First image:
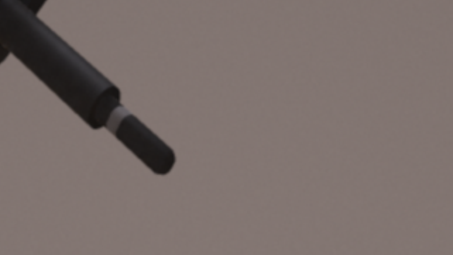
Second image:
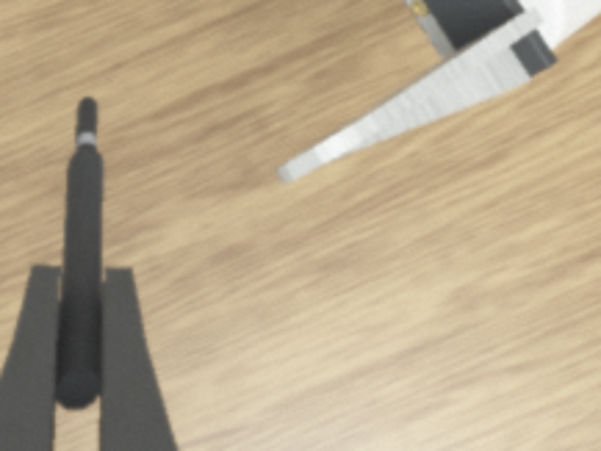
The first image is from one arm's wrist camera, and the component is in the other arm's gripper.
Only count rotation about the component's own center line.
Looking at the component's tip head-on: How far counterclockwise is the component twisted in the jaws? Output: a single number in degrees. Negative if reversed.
+15
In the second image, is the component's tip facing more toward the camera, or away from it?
Away
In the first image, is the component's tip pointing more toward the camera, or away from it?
Toward
